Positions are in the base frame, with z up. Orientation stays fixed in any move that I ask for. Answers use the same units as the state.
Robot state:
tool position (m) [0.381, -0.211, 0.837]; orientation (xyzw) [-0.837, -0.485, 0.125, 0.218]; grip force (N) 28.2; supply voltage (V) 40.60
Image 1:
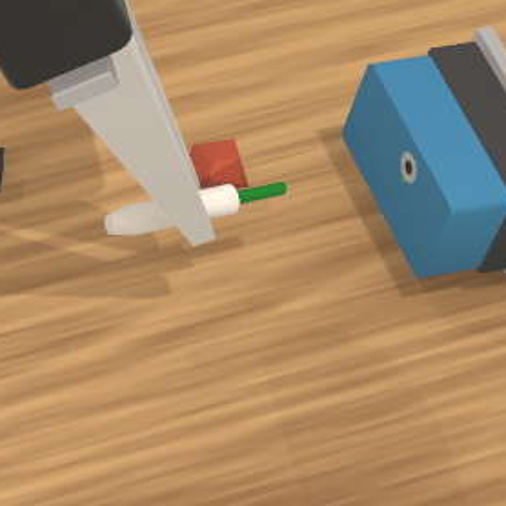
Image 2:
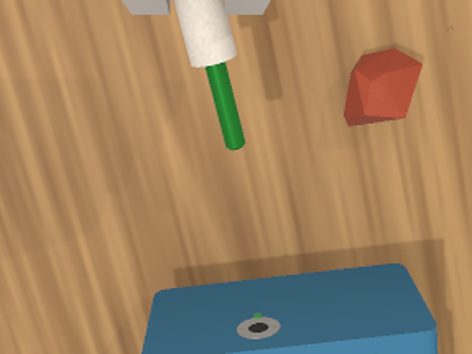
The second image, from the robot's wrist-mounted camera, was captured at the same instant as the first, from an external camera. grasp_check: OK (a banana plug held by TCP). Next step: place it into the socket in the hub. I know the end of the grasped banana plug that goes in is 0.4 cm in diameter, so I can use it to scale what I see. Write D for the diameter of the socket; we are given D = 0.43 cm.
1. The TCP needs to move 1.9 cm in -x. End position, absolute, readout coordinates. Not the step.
[0.362, -0.211, 0.837]
